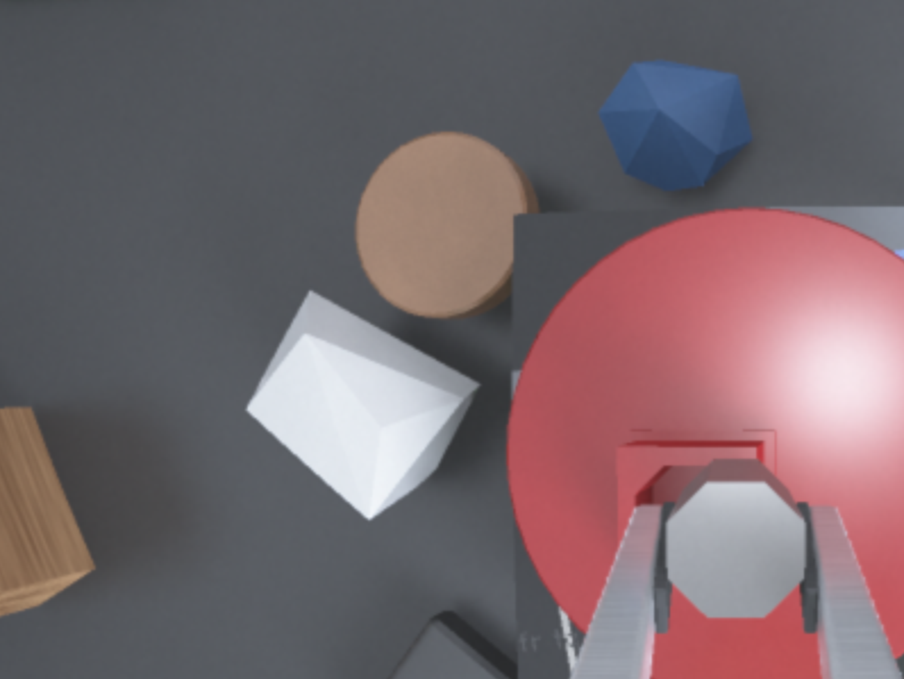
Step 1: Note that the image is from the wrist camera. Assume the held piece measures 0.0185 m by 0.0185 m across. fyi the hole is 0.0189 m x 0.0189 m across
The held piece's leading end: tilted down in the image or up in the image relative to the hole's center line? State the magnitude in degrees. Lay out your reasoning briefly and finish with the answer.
Leading end at (735, 510)
30 mm back along its center line: (735, 535)
If it were straight, that would be at (714, 535)
The difference has a component of 0.8 px up in the image
At about 6.68 px/mm, that's 0.8 / 6.68 = 0.1 mm
Its rear end leans asin(0.1 / 30) = 0° that way
Answer: 0°
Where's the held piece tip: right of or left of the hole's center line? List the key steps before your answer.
Leading end at (735, 510), hole at (686, 517)
Gap along the axis ≈ 5.0 mm
Pushed straight in, it lands at (738, 507)
Its miss has a component of 52.5 px right
Scale that way ≈ 5.49 px/mm
Offset = 52.5 / 5.49 = 9.6 mm
Answer: Right
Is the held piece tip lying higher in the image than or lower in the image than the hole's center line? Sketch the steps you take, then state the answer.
Leading end at (735, 510), hole at (686, 517)
Gap along the axis ≈ 5.0 mm
Pushed straight in, it lands at (738, 507)
Its miss has a component of 10.6 px up in the image
Scale that way ≈ 5.47 px/mm
Offset = 10.6 / 5.47 = 1.9 mm
Answer: Higher
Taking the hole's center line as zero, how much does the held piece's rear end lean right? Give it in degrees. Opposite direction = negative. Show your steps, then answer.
Leading end at (735, 510)
30 mm back along its center line: (735, 535)
If it were straight, that would be at (714, 535)
The difference has a component of 20.9 px right
At about 6.74 px/mm, that's 20.9 / 6.74 = 3.1 mm
Its rear end leans asin(3.1 / 30) = 6° that way, so its leading end points left
Answer: 6
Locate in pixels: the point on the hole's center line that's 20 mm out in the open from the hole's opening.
(667, 532)
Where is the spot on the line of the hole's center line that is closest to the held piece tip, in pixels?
(682, 520)
